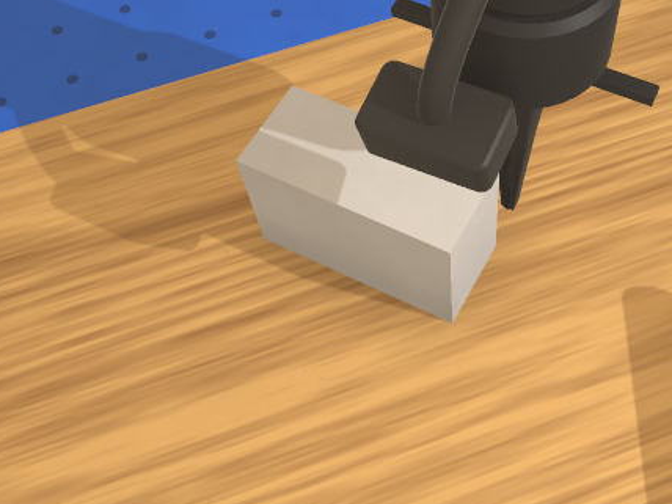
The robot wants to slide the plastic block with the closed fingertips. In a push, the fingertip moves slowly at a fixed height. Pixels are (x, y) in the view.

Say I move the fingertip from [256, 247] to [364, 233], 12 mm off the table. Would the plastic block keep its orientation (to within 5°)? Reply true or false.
false
